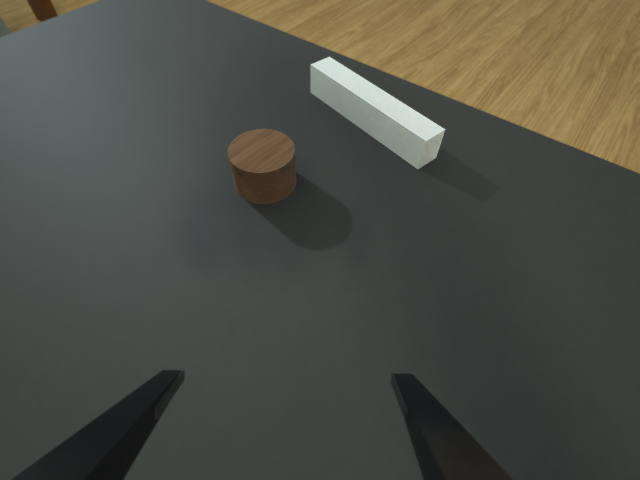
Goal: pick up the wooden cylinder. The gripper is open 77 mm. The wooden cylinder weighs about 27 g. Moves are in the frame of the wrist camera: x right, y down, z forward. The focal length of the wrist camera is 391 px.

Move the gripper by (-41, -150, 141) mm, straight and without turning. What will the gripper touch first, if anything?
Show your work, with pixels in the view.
Path of the gripper's tip: (287, 375) to (247, 105)
Height above the table: 53 mm to 30 mm
Nothing is in the way.
Answer: Nothing

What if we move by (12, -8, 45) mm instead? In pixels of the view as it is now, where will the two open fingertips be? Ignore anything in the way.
(240, 325) and (397, 327)

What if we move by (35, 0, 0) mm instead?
(277, 374) and (483, 377)

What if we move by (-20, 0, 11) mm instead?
(144, 364) and (336, 367)

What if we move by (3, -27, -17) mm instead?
(177, 309) and (410, 313)
